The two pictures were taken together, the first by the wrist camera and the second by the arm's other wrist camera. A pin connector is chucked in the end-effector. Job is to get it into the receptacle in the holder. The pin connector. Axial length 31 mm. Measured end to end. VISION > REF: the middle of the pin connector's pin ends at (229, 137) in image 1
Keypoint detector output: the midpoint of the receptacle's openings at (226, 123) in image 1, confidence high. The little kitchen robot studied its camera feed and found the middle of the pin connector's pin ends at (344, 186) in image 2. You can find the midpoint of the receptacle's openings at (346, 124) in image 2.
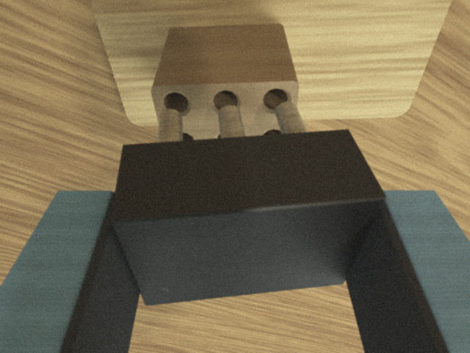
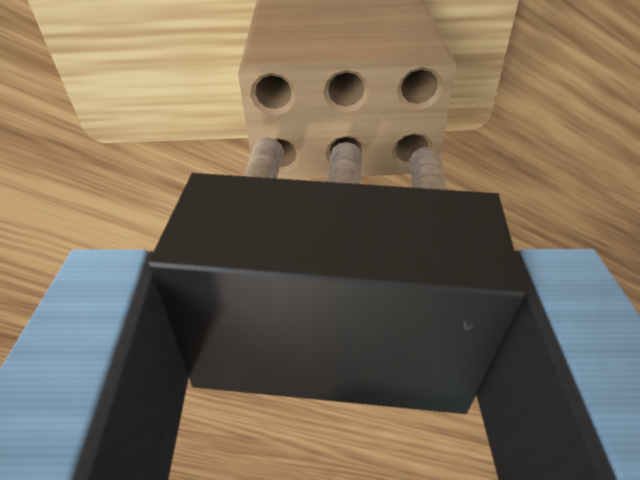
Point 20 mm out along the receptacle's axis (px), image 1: (226, 180)
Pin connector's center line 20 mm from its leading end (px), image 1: (241, 208)
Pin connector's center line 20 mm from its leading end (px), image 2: (335, 280)
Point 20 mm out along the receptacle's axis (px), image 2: (353, 198)
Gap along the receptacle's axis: 11.3 mm
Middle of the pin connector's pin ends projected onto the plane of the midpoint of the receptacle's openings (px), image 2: (341, 147)
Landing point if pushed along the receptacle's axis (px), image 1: (229, 107)

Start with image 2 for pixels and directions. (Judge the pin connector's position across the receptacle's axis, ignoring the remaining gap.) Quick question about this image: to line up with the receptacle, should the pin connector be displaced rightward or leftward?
It should be displaced rightward.

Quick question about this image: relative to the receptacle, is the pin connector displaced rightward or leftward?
It's displaced leftward.

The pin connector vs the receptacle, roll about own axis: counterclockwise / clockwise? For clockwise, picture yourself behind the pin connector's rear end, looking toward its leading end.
Clockwise

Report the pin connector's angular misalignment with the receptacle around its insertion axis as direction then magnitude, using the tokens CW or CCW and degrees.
CW 3

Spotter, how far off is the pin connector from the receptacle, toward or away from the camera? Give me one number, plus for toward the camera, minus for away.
-4.6 mm

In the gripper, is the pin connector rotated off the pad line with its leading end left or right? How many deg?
6° right

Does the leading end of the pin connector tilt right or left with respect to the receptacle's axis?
Right
